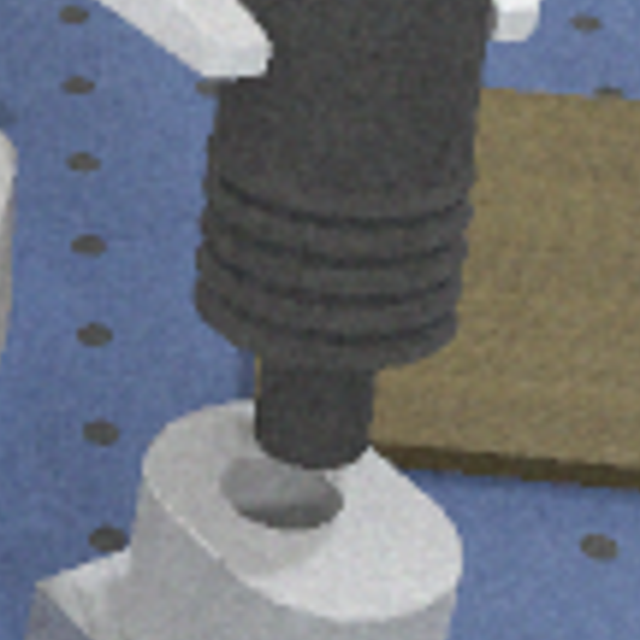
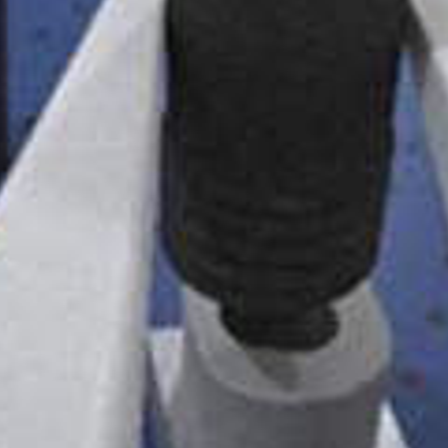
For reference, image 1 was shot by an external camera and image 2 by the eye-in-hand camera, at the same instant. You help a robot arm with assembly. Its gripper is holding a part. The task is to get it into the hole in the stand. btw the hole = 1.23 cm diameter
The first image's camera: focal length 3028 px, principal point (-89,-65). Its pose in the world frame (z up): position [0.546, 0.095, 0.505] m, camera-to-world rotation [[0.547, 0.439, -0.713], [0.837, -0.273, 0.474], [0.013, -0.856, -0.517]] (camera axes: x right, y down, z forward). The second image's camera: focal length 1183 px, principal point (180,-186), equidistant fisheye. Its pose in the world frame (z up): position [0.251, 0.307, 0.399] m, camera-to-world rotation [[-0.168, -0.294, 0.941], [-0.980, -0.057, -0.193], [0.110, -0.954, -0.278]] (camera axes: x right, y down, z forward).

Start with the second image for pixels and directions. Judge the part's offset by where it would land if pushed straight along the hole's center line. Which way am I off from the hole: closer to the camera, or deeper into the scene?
Closer to the camera.

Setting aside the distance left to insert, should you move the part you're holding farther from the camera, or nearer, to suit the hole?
Farther

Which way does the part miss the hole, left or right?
left

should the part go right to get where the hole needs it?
yes

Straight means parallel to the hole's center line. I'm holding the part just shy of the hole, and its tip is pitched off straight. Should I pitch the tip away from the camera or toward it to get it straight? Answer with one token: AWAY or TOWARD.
TOWARD
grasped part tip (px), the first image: (310,441)
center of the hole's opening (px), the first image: (281,490)
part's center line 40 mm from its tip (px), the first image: (347,93)
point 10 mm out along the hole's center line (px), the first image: (296,413)
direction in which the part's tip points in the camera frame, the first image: [-0.05, 0.93, 0.35]
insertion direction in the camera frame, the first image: [-0.10, 0.88, 0.47]
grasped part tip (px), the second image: (264,316)
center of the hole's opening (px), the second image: (294,321)
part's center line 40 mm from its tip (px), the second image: (282,82)
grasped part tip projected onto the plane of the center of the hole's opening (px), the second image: (262,335)
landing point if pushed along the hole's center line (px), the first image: (305,467)
